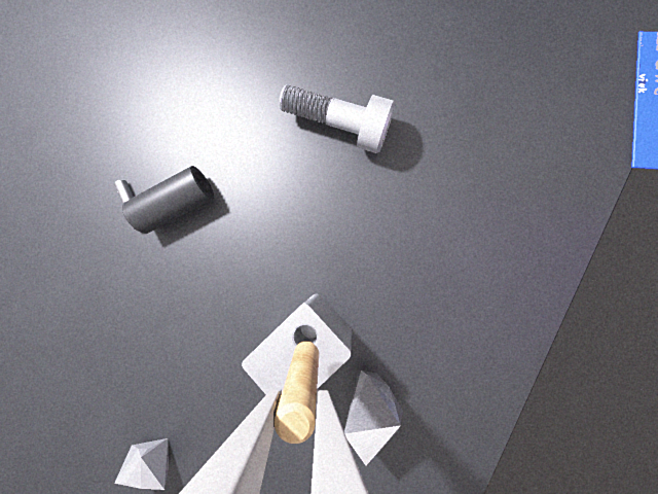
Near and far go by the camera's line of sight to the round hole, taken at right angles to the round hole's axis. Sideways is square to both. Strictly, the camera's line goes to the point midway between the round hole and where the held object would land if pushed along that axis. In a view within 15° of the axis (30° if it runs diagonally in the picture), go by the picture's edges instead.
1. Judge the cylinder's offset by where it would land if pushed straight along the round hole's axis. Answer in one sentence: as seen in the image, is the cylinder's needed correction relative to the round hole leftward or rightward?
Its needed correction is leftward.

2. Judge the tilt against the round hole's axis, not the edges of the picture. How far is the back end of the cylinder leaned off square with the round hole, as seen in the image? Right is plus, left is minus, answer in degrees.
6.6°

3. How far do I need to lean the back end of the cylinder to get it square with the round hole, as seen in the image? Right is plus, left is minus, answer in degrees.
-6.6°

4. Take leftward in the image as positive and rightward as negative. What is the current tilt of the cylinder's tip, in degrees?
6.6°
